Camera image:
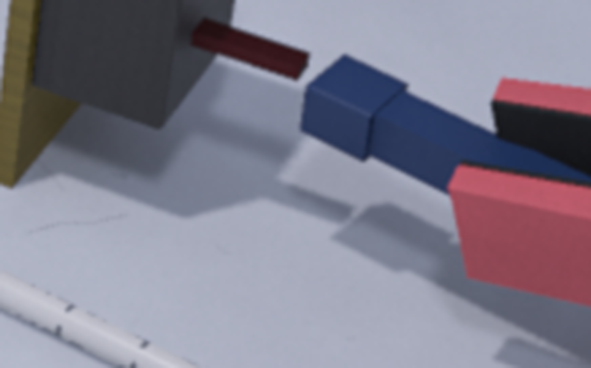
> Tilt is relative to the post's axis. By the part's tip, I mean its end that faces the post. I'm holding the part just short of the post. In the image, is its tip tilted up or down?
Up
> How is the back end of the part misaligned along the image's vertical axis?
Tilted down
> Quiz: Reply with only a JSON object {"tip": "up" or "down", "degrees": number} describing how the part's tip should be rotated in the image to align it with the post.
{"tip": "down", "degrees": 7}
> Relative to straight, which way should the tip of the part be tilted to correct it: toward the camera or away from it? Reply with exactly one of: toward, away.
toward
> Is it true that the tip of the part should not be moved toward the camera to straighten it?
No
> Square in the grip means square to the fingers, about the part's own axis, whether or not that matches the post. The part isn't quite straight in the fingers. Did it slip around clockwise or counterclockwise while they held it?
It slipped around clockwise, 12 degrees.
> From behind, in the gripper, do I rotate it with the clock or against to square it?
against
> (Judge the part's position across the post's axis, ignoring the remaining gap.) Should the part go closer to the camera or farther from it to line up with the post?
Closer
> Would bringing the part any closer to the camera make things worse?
No
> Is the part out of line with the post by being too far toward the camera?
No
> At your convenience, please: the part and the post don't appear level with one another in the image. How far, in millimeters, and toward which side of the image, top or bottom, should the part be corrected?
Toward the top, 3.0 mm
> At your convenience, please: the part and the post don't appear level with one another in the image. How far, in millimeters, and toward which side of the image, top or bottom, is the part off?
Toward the bottom, 3.0 mm
